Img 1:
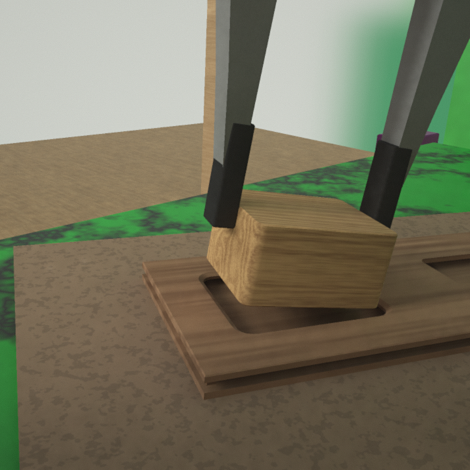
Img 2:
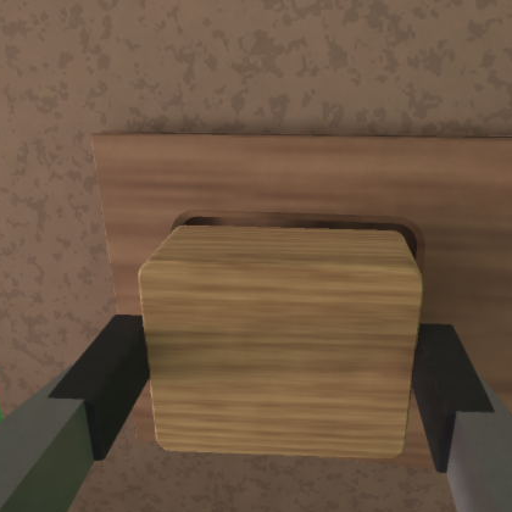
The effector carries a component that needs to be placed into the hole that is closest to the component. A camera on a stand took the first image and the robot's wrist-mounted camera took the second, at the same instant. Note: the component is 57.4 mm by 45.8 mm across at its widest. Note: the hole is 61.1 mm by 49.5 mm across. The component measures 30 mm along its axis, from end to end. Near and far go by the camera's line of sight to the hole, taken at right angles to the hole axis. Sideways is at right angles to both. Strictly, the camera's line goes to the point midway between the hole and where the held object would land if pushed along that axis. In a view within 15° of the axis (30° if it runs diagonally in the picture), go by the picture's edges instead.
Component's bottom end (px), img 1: (288, 281)
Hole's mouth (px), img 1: (291, 292)
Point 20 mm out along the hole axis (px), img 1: (296, 245)
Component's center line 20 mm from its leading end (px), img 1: (299, 234)
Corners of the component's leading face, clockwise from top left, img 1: (204, 256), (324, 262), (380, 309), (241, 306)
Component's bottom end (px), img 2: (287, 315)
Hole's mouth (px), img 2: (294, 314)
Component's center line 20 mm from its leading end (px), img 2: (282, 348)
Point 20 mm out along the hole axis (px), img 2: (279, 344)
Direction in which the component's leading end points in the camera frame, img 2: [0.04, -0.46, 0.89]
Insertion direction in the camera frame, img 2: [0.17, -0.44, 0.88]
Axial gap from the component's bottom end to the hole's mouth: 4.2 mm
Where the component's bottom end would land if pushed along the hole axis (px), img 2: (290, 309)
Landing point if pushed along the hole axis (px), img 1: (287, 291)

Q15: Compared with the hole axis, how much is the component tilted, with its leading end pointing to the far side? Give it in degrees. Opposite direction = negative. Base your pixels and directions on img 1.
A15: -3

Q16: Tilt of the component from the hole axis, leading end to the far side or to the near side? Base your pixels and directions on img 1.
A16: Near side

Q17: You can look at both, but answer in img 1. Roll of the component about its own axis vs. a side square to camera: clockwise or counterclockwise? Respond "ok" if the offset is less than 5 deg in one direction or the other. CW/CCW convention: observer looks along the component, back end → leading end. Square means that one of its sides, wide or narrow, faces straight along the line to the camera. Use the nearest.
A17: Counterclockwise

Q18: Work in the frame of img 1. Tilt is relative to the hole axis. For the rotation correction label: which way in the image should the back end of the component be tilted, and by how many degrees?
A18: Left, 7°

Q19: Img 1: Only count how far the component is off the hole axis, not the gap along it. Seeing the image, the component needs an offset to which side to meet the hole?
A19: The right

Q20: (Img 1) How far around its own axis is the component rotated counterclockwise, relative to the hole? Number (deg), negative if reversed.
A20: -1

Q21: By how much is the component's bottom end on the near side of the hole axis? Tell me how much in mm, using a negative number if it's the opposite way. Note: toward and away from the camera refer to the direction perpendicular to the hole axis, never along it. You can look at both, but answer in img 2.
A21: 0.7

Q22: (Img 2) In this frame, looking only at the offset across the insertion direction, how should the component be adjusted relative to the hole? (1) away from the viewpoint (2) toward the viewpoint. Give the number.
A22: 1
